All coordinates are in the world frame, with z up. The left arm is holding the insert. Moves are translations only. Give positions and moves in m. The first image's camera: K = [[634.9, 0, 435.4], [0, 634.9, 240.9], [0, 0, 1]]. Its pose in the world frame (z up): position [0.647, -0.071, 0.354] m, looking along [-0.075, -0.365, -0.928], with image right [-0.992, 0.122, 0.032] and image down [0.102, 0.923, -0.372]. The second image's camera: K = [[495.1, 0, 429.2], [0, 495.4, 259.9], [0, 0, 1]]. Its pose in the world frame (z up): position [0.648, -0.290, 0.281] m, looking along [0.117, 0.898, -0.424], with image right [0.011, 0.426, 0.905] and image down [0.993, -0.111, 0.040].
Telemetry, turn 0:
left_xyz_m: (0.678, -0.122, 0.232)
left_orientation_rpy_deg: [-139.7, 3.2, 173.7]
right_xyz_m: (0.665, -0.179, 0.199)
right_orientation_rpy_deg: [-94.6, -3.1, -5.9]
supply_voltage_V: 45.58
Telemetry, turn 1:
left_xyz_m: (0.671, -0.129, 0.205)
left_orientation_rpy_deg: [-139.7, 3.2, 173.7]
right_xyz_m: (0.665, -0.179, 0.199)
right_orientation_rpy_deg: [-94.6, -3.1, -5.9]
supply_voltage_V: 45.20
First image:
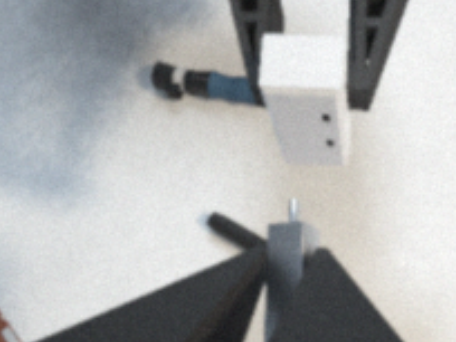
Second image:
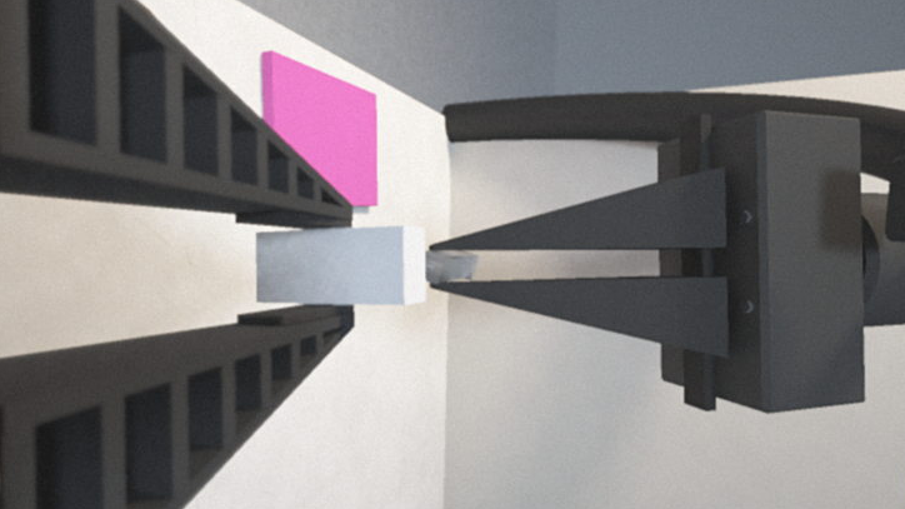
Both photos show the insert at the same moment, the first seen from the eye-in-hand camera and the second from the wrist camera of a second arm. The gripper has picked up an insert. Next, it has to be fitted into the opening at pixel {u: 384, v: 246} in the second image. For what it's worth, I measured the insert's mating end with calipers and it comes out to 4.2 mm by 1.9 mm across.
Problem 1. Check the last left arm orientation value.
[-139.7, 3.2, 173.7]
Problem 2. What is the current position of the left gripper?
(0.671, -0.129, 0.205)
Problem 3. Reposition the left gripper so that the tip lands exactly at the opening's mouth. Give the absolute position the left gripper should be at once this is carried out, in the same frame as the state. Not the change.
(0.662, -0.153, 0.205)
